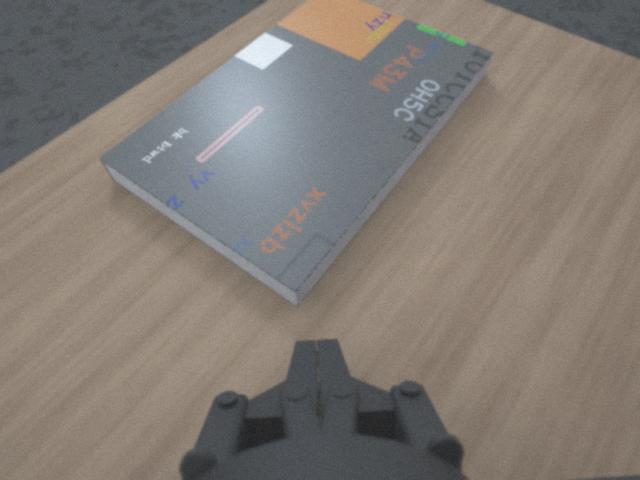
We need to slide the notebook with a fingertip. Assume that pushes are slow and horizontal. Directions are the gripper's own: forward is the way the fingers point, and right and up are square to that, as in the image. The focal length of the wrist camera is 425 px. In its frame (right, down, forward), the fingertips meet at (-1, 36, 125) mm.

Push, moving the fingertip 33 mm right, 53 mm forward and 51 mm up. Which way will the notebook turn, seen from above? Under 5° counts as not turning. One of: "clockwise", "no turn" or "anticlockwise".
no turn

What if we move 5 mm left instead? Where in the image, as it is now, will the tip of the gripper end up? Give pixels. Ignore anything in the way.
(301, 362)

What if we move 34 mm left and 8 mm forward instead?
(209, 353)
